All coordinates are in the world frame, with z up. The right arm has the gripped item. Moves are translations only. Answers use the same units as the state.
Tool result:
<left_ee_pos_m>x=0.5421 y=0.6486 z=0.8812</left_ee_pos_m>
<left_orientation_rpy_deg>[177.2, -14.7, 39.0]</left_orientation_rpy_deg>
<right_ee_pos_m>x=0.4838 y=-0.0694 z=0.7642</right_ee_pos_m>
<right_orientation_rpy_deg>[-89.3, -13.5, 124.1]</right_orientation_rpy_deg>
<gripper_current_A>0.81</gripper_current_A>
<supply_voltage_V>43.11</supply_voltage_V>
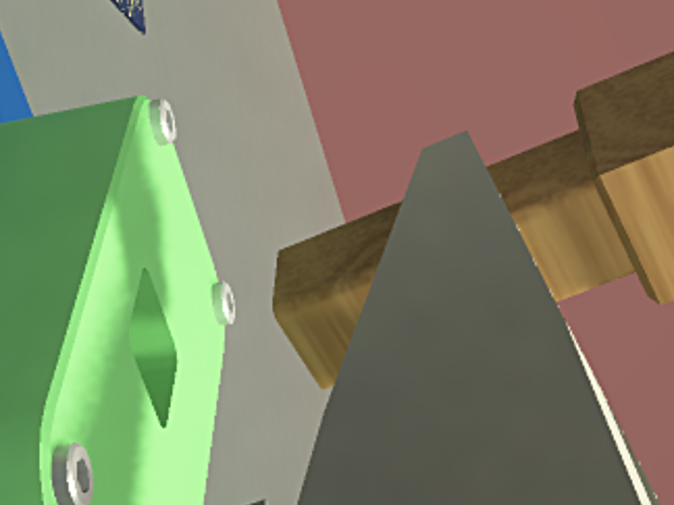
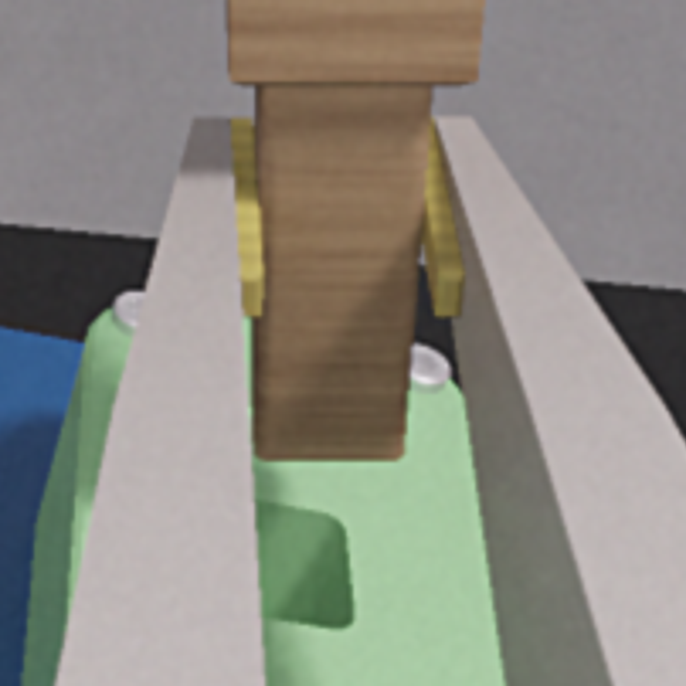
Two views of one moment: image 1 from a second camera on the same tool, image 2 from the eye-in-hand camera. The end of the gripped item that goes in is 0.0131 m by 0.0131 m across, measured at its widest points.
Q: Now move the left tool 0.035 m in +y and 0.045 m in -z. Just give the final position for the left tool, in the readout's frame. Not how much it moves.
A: x=0.5421 y=0.6836 z=0.8362
